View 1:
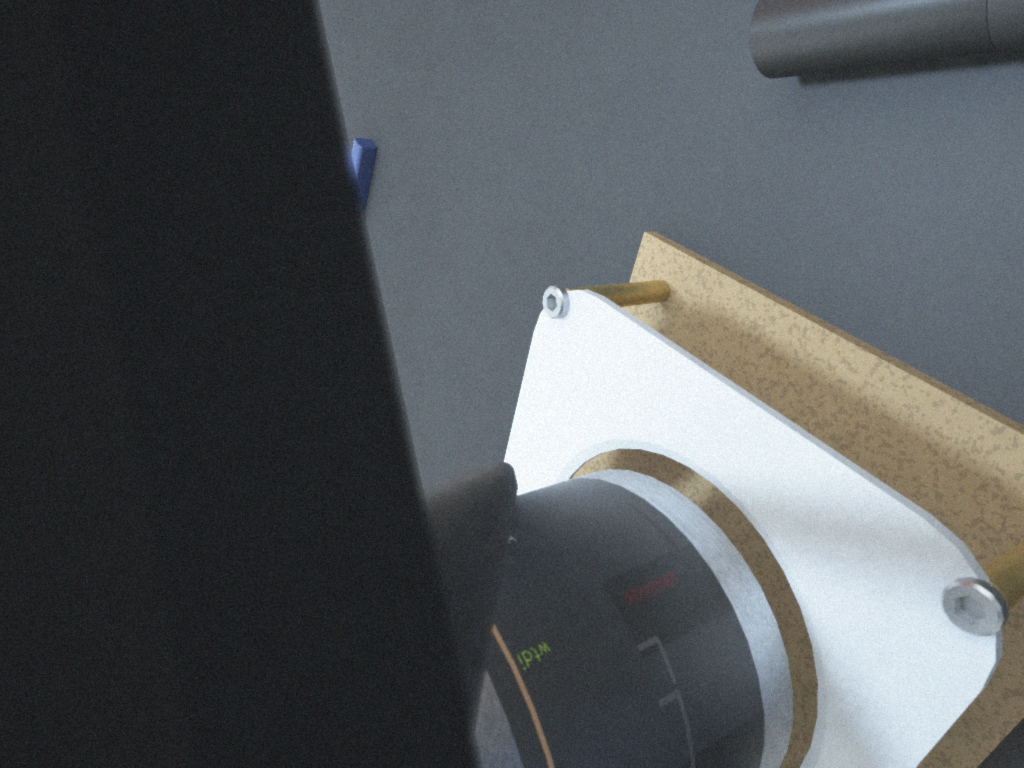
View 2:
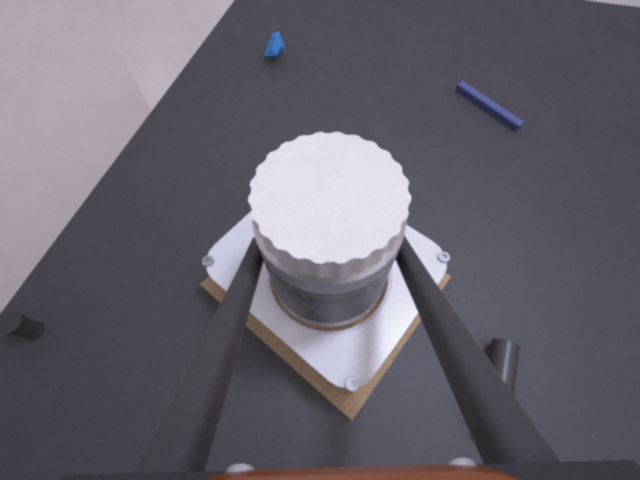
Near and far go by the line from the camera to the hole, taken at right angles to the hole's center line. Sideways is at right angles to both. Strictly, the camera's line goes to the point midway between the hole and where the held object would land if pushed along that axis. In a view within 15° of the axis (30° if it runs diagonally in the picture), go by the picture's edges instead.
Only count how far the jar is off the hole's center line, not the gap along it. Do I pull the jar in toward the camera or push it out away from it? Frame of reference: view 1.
Push it out away from the camera, 1 mm.
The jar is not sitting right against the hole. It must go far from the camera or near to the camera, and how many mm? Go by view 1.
Far from the camera, by 1 mm.
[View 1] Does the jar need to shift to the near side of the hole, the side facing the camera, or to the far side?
far
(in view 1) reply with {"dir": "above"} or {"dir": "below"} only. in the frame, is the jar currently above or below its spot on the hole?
{"dir": "below"}
